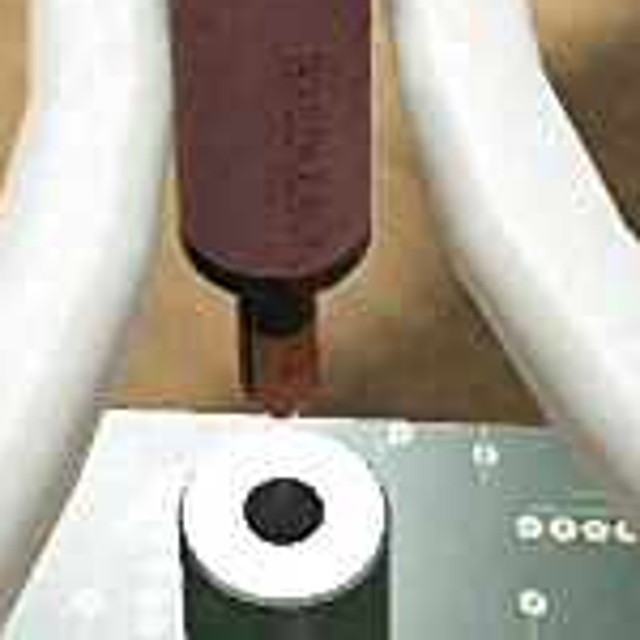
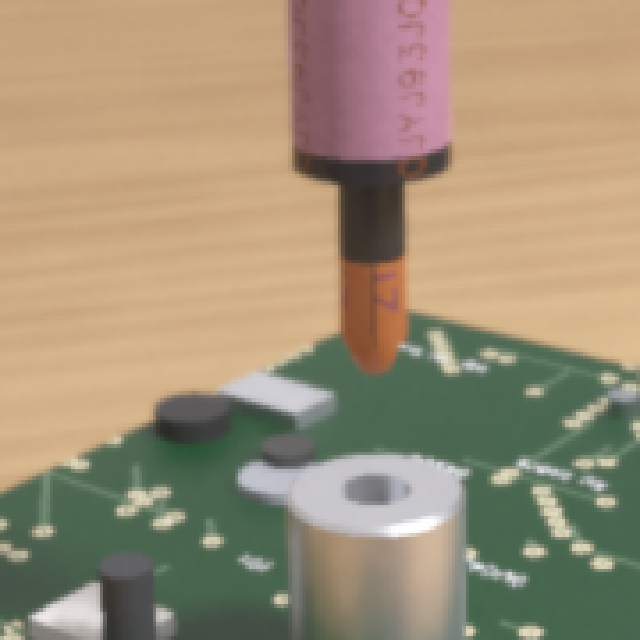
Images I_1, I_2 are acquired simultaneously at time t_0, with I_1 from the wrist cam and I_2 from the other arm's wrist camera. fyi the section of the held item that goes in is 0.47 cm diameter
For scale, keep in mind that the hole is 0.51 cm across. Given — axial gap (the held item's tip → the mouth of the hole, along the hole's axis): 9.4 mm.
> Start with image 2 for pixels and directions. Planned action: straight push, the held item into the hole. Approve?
Yes. It's lined up and straight, so slide it straight in.
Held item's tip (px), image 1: (279, 406)
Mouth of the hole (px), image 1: (283, 510)
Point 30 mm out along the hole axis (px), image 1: (272, 153)
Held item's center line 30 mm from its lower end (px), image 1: (268, 24)
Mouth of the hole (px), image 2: (375, 489)
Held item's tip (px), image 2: (374, 367)
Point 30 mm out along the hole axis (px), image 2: (369, 81)
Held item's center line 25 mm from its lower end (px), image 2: (369, 18)
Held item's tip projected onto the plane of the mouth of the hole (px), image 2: (376, 489)
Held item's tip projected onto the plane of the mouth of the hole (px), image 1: (283, 510)
